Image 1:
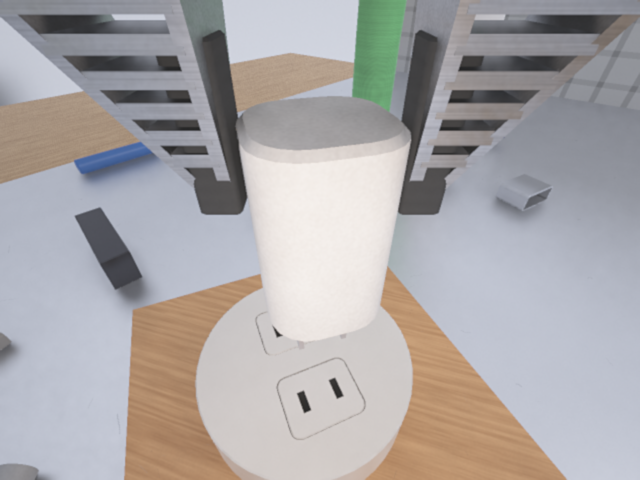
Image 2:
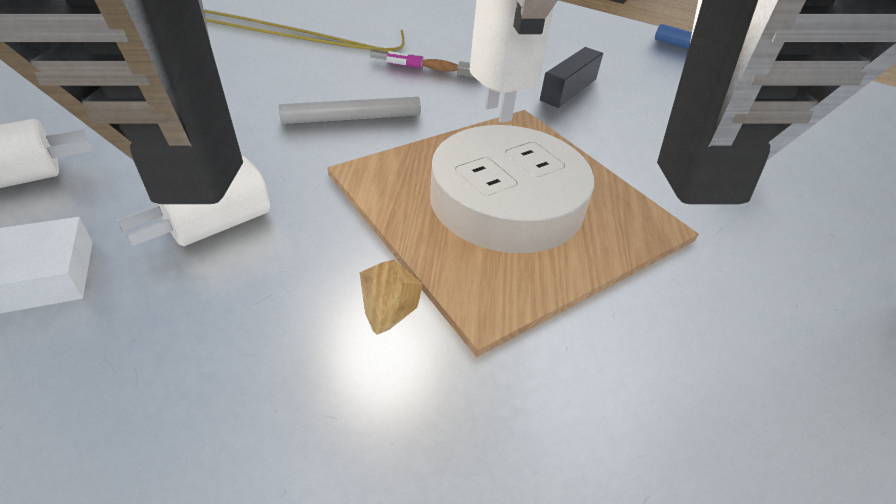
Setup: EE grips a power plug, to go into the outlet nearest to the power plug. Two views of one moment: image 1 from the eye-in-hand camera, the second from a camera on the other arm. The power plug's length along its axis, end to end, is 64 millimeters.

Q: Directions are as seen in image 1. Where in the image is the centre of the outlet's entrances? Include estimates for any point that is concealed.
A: (320, 394)
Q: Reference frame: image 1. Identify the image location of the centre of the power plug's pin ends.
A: (320, 335)
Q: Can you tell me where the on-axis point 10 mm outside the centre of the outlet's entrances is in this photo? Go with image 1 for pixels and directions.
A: (320, 381)
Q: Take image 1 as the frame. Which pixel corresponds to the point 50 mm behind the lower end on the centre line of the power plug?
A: (320, 189)
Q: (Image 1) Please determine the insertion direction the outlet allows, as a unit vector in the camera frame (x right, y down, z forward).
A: [0.00, 0.77, 0.63]
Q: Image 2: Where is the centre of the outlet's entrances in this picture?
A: (486, 175)
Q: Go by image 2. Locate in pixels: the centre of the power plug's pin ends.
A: (498, 114)
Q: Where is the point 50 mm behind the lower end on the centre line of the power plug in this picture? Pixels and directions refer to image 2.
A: (514, 3)
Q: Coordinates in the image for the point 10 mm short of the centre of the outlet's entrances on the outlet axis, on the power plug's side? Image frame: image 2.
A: (488, 159)
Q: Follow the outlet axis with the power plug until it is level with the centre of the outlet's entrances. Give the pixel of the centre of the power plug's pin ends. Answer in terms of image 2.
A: (489, 175)
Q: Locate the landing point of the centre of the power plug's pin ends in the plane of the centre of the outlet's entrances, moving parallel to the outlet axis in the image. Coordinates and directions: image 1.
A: (319, 390)
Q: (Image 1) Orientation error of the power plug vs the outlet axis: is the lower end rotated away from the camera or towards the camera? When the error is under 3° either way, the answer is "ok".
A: ok
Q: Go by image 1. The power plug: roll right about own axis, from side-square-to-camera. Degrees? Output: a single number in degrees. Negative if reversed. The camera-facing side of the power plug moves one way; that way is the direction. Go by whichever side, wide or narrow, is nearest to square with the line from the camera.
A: 16
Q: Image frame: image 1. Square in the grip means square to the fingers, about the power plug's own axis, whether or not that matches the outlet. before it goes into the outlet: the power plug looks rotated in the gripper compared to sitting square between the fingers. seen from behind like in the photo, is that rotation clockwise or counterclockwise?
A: counterclockwise
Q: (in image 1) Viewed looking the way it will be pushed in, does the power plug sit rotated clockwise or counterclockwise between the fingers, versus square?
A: counterclockwise
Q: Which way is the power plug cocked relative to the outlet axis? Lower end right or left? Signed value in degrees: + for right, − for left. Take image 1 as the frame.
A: 0
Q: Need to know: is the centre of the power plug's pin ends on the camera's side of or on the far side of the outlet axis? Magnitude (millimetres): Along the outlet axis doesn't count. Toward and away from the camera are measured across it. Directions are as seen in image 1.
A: Far side, 1.6 mm
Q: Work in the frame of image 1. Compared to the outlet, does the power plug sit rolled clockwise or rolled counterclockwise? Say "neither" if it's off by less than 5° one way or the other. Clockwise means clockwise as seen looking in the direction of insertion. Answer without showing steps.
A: Clockwise
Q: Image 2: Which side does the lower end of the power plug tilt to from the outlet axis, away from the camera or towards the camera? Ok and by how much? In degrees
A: 0°
